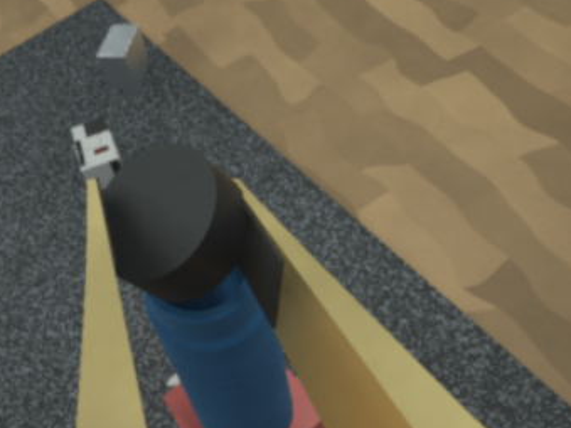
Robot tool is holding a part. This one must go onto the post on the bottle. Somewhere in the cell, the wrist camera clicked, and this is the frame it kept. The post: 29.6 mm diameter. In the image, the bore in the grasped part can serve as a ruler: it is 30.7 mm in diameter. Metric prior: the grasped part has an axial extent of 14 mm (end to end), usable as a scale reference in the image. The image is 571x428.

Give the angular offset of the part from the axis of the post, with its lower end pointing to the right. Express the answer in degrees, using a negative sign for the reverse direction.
24
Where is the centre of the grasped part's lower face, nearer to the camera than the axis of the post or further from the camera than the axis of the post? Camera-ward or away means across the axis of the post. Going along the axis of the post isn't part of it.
further
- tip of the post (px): [196, 267]
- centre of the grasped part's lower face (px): [185, 232]
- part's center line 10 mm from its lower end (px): [161, 216]
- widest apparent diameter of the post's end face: 112 px
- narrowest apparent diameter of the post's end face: 97 px
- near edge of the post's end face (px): [212, 316]
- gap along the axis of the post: 13.9 mm
